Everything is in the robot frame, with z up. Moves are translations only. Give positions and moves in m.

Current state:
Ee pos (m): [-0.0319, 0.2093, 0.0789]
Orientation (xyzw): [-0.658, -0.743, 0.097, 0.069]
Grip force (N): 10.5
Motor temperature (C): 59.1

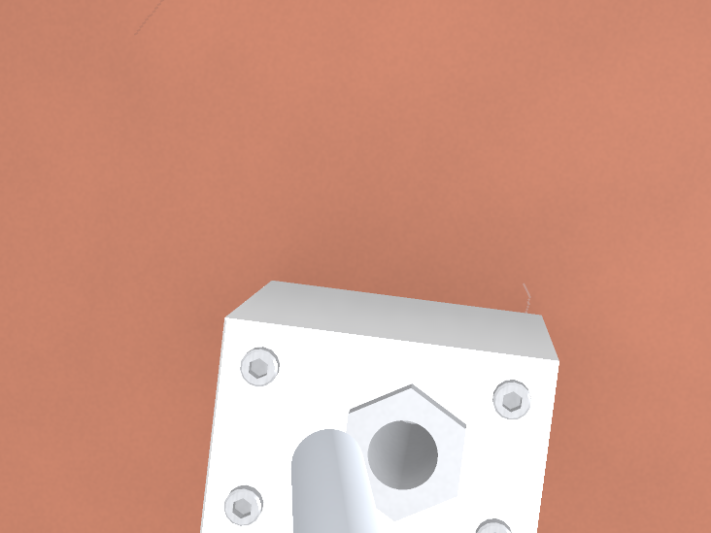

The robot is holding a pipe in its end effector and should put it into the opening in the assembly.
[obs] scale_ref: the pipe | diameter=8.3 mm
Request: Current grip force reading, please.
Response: 10.5 N
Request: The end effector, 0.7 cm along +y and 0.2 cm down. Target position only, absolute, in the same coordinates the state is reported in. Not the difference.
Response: [-0.0319, 0.2163, 0.0769]
